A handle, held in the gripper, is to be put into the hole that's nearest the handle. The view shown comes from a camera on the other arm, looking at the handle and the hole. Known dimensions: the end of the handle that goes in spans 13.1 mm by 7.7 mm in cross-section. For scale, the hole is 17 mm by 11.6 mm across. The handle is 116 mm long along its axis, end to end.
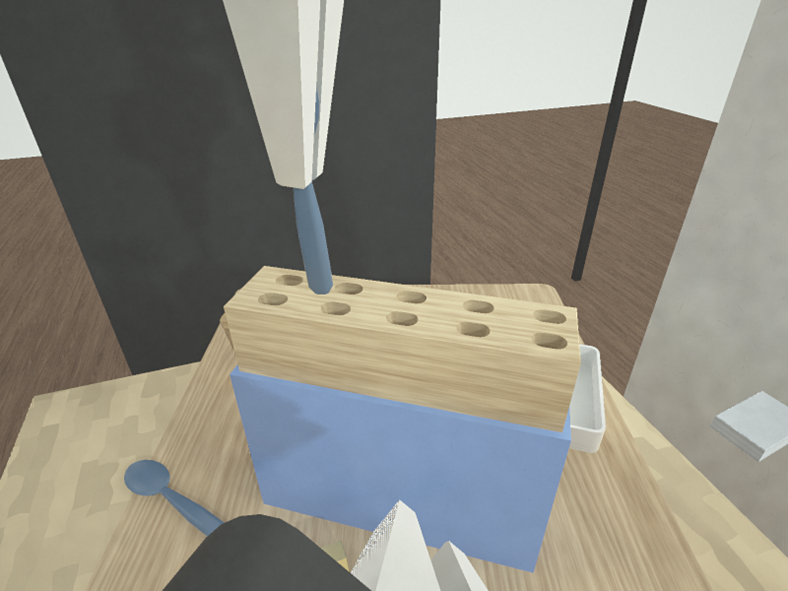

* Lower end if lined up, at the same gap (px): [333, 288]
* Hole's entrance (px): [335, 308]

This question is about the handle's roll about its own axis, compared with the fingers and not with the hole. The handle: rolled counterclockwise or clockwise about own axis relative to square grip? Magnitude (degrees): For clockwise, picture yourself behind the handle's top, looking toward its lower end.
Counterclockwise, 3°
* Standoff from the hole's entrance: 13.1 mm
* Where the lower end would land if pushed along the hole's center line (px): [324, 312]

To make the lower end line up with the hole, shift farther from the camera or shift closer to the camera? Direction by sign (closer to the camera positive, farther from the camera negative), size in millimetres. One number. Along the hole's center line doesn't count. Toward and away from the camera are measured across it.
-2.9

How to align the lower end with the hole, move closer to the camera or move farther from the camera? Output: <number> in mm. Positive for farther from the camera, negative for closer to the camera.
2.9

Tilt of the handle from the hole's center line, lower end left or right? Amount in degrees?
Right, 3°

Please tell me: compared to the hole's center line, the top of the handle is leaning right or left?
Left
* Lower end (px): [321, 292]
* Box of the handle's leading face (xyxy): [314, 289, 329, 294]

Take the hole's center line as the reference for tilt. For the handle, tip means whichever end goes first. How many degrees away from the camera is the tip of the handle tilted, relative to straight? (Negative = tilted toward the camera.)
-2°

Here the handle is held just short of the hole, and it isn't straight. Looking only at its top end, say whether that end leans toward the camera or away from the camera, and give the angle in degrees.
Away from the camera, 2°
